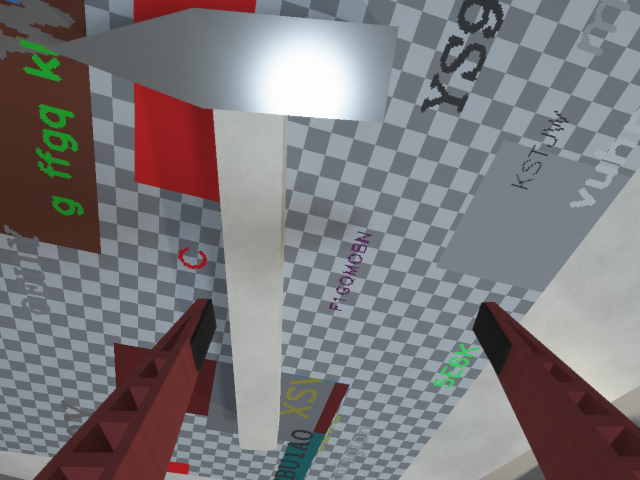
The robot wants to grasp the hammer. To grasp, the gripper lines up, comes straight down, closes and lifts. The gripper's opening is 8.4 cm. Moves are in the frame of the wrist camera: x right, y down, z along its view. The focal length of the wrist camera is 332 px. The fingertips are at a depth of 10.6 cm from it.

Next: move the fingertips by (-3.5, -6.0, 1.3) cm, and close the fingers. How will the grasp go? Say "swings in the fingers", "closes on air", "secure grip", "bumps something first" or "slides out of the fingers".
secure grip
